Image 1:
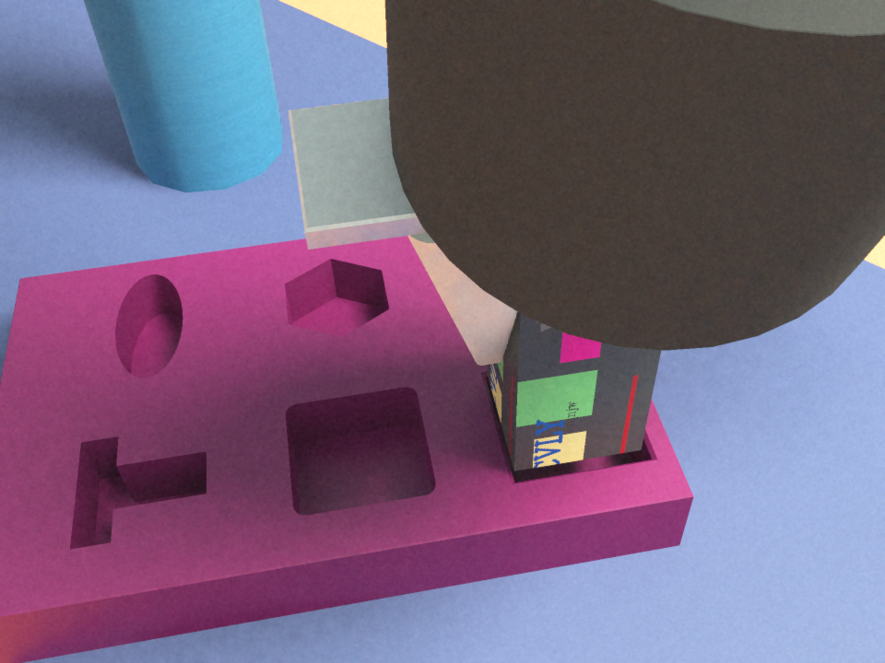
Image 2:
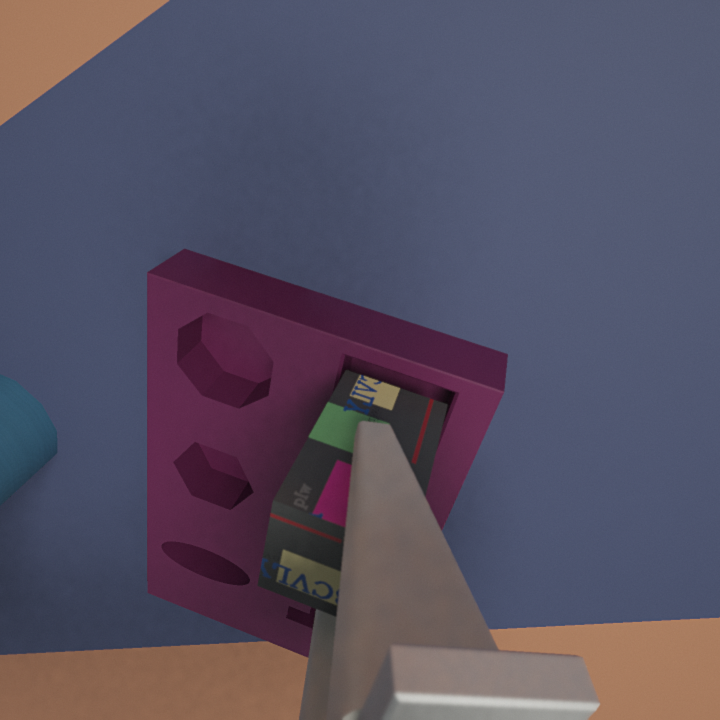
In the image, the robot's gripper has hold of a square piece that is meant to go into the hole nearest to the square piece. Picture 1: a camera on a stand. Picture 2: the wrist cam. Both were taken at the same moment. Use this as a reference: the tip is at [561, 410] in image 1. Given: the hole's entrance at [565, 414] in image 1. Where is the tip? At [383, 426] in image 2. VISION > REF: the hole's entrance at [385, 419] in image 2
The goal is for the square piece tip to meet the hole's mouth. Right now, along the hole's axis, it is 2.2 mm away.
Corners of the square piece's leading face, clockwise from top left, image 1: [487, 373], [603, 355], [641, 450], [514, 471]
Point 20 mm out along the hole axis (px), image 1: [570, 363]
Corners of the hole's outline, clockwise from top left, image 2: [344, 356], [455, 394], [423, 476], [324, 441]
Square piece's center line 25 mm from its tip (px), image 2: [363, 480]
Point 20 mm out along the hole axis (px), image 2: [369, 459]
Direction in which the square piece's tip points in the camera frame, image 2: [0.26, -0.50, 0.83]
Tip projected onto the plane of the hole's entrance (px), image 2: [385, 422]
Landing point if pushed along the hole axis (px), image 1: [560, 415]
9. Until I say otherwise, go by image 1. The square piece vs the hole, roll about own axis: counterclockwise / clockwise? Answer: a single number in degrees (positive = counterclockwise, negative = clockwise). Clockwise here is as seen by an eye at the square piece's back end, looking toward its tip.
-0.1
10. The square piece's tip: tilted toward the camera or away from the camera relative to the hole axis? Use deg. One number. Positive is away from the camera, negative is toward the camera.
0.0
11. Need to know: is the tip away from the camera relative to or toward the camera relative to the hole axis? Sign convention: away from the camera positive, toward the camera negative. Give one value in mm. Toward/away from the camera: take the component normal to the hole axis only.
-1
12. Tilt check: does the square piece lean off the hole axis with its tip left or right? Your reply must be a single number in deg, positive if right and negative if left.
0.0
